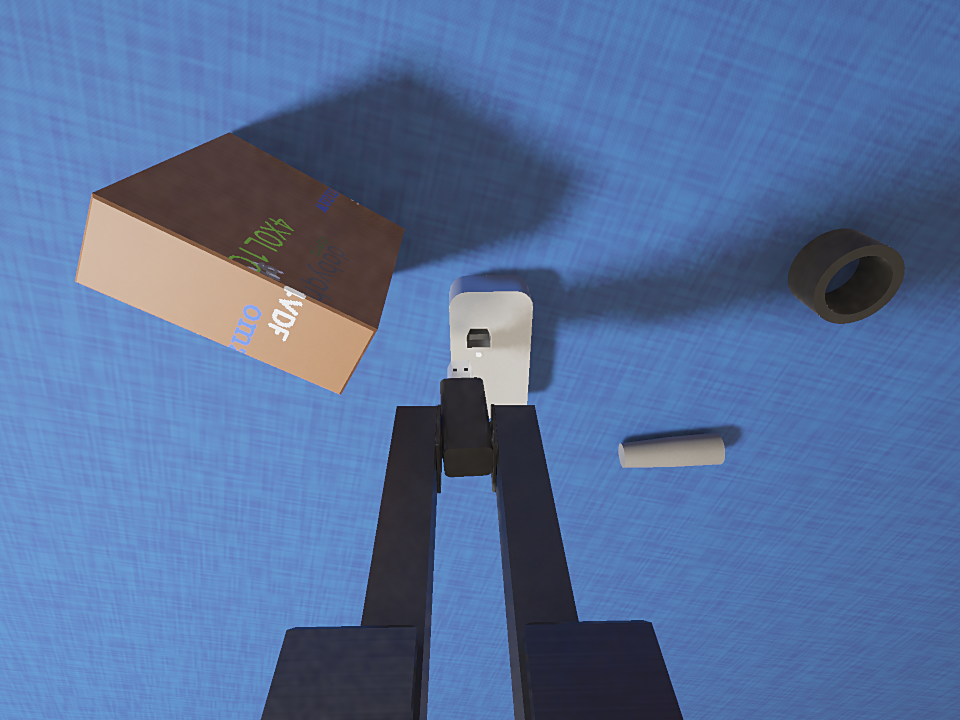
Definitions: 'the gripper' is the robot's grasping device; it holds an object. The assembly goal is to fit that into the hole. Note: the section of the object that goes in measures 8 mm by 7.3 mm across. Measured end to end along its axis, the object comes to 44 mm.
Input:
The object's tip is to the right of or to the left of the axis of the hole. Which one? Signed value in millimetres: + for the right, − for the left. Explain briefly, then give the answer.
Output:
Leading end at (459, 369), hole at (478, 338)
Gap along the axis ≈ 14.5 mm
Pushed straight in, it lands at (459, 346)
Its miss has a component of 19.5 px to the left
Scale that way ≈ 2.83 px/mm
Offset = 19.5 / 2.83 = 6.9 mm
So: -6.9
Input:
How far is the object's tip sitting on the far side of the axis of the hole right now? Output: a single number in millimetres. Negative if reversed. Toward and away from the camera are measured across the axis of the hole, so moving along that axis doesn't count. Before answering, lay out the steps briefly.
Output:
Leading end at (459, 369), hole at (478, 338)
Gap along the axis ≈ 14.5 mm
Pushed straight in, it lands at (459, 346)
Its miss has a component of 7.9 px further from the camera
Scale that way ≈ 2.44 px/mm
Offset = 7.9 / 2.44 = 3.2 mm
So: 3.2
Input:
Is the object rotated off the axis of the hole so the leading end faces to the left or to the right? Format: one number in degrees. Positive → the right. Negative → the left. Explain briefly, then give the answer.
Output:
Leading end at (459, 369)
30 mm back along its center line: (465, 428)
If it were straight, that would be at (459, 428)
The difference has a component of 5.5 px to the right
At about 3.55 px/mm, that's 5.5 / 3.55 = 1.5 mm
Its rear end leans asin(1.5 / 30) = 3° that way, so its leading end points to the left
So: -3
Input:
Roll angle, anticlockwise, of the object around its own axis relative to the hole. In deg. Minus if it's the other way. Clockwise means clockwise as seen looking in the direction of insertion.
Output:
-1
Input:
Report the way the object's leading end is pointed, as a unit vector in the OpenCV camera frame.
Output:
[-0.08, -0.55, 0.83]
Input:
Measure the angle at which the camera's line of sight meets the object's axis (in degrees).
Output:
34°
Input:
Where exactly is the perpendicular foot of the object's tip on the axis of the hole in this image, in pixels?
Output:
(480, 360)
